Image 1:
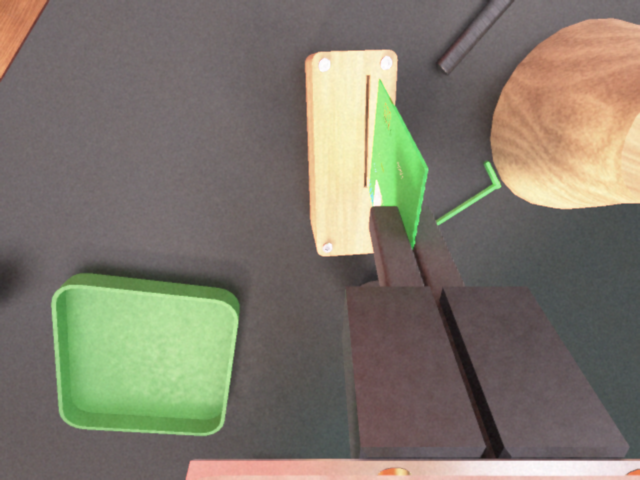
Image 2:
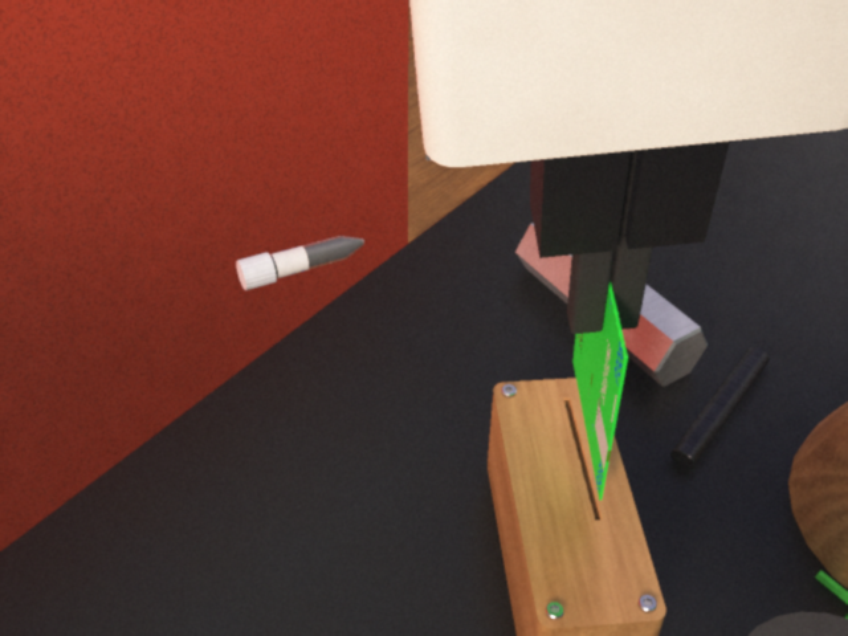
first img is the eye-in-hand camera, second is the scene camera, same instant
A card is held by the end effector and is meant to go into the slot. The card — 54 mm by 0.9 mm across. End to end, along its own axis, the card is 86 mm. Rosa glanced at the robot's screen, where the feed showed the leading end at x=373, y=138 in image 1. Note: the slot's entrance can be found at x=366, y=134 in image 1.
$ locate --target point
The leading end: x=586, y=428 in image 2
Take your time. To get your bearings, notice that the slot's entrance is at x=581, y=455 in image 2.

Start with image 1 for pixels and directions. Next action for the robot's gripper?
Tilt the card's tail end 5° right and 12° up in the image, pivoting on its leading end. Then push it straight in.
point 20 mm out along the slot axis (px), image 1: x=376, y=141
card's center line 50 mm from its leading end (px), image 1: x=391, y=192
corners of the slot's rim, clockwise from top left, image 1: x=366, y=76, x=370, y=76, x=367, y=185, x=364, y=185
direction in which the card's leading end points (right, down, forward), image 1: [0.00, -0.58, 0.81]
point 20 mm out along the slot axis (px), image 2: x=588, y=417
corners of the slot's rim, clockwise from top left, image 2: x=564, y=400, x=569, y=400, x=600, y=517, x=595, y=517
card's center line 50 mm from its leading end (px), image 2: x=597, y=347
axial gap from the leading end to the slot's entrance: 14.3 mm
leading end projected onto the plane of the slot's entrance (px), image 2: x=582, y=455
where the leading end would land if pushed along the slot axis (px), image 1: x=367, y=133
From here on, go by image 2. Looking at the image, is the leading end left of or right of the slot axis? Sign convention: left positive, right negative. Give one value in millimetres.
-0.1
